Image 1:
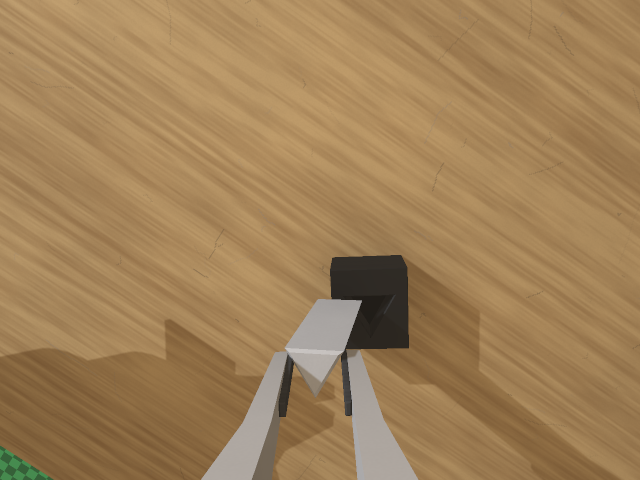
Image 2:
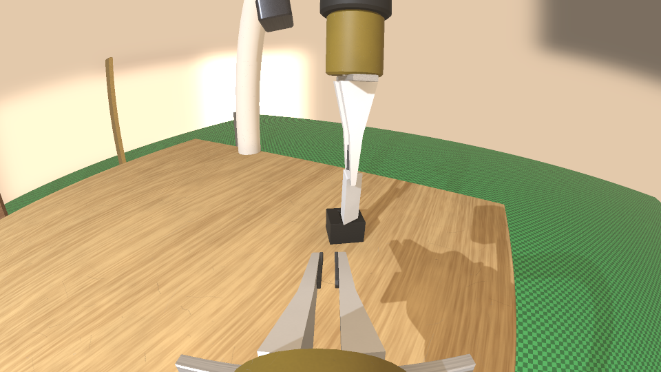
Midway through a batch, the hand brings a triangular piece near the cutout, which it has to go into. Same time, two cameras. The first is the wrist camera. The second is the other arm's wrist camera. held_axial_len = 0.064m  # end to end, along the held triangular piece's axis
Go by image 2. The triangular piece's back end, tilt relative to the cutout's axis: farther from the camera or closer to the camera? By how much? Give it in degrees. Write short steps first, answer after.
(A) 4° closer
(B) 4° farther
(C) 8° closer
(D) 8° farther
If it were straight, the triangular piece would be seen about 59° from end-on
It's seen about 51° from end-on
Its back end leans 59 - 51 = 8° closer to the camera, so its tip points farther from the camera
Answer: C
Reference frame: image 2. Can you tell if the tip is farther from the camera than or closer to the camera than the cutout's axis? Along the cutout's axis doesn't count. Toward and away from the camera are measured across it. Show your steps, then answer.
Image 2: tip at [347, 219], cutout at [345, 215]
Image 1: tip at [340, 311], cutout at [369, 309]
Let g be the gap along the axis, d the offset away from image 2's camera, and s the offset to the right in image 2
s ≈ 3.0 mm
In image 2 it looks -5.3 mm out along the axis: 0.86 g + 0.51 d = -5.3
In image 1 it looks -14.9 mm across the axis (right is positive): 0.95 d - 0.31 s = -14.9
Solving: g = 2.6 mm, d = -14.7 mm
Answer: closer
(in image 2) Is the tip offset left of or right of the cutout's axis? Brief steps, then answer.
Tip at [347, 219], cutout at [345, 215]
Gap along the axis ≈ 2.5 mm
Pushed straight in, it lands at [347, 221]
Its miss has a component of 2.4 px right
Scale that way ≈ 0.81 px/mm
Offset = 2.4 / 0.81 = 3.0 mm
Answer: right
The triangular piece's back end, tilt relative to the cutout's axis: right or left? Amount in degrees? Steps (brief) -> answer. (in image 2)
Tip at [347, 219]
30 mm back along its center line: [349, 199]
If it were straight, that would be at [348, 197]
The difference has a component of 0.4 px right
At about 0.87 px/mm, that's 0.4 / 0.87 = 0.5 mm
Its back end leans asin(0.5 / 30) = 1° that way, so its tip points left
Answer: right, 1°
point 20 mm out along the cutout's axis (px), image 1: [371, 324]
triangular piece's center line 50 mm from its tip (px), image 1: [320, 352]
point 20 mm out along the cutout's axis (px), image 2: [345, 200]
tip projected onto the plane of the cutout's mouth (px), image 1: [340, 309]
